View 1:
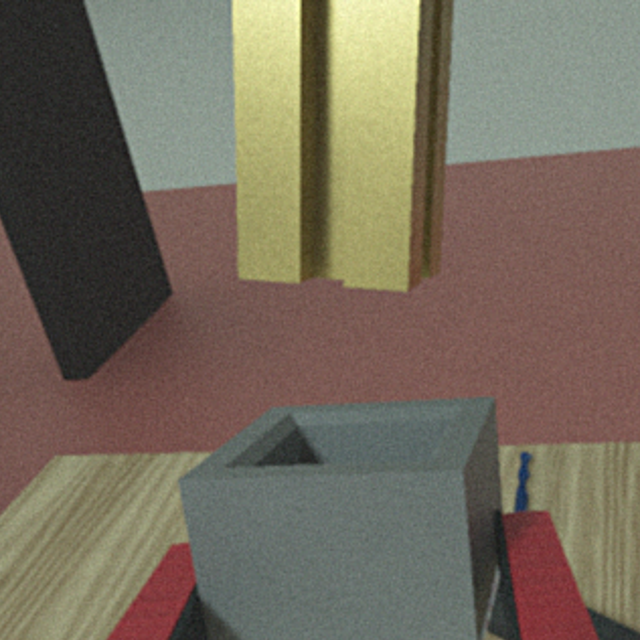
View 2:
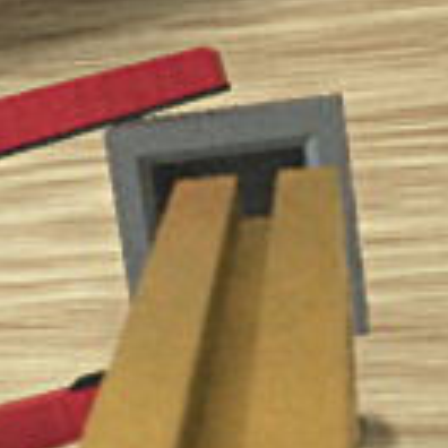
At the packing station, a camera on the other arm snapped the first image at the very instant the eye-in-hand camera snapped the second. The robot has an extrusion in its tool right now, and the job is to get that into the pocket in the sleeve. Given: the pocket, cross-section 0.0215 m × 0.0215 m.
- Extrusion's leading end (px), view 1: (346, 275)
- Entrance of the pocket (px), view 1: (352, 433)
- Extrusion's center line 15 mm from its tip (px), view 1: (348, 146)
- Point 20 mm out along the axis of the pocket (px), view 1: (333, 270)
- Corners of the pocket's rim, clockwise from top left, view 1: (240, 463), (296, 415), (450, 408), (421, 456)
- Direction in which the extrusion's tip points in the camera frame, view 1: [-0.05, 0.94, 0.34]
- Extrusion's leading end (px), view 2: (266, 251)
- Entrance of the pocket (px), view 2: (237, 234)
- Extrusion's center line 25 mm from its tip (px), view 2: (258, 315)
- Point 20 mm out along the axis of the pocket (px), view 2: (223, 257)
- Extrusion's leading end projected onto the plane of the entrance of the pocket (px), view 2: (275, 230)
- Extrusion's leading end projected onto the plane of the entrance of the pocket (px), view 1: (363, 422)

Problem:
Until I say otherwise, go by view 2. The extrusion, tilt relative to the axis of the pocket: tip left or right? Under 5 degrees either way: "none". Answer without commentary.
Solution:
none

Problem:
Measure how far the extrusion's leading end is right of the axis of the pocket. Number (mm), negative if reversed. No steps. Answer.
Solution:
5.3

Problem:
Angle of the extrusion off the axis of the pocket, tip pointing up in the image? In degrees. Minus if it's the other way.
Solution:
8

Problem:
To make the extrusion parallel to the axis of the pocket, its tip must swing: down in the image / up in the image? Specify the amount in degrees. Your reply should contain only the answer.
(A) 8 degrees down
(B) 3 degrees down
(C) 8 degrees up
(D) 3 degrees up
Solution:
A

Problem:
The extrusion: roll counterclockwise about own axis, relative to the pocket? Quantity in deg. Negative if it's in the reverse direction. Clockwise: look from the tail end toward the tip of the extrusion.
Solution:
-1

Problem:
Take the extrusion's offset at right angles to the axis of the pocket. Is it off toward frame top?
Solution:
Yes
